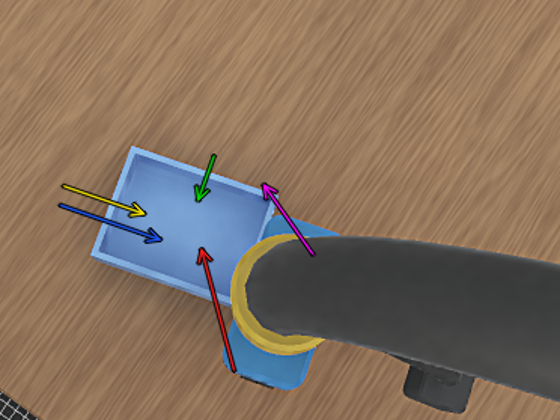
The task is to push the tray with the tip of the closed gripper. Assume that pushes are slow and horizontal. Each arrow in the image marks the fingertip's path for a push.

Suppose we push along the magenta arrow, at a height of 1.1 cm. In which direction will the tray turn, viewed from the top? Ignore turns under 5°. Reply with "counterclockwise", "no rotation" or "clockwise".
counterclockwise
